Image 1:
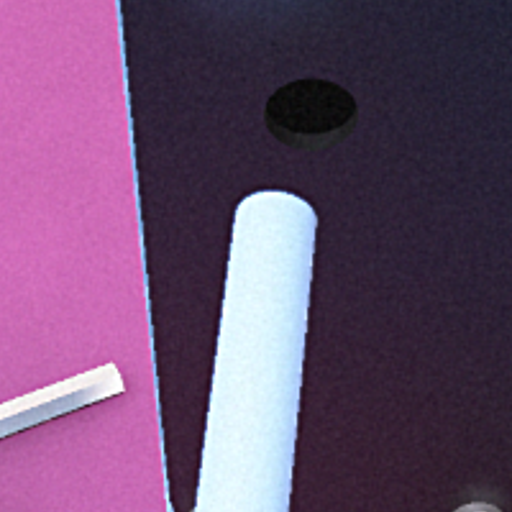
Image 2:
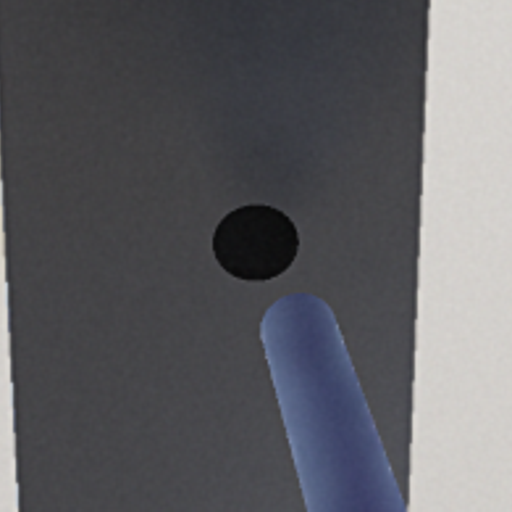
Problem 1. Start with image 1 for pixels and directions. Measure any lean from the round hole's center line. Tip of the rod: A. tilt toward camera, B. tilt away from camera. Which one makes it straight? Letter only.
B
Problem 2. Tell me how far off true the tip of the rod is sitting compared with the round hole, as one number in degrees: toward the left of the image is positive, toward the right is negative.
-5°
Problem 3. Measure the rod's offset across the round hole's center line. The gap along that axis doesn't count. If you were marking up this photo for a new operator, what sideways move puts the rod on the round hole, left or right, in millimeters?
Right, 3.3 mm
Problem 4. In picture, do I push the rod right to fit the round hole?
Yes
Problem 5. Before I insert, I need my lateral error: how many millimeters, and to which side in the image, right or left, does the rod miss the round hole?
3.3 mm, left
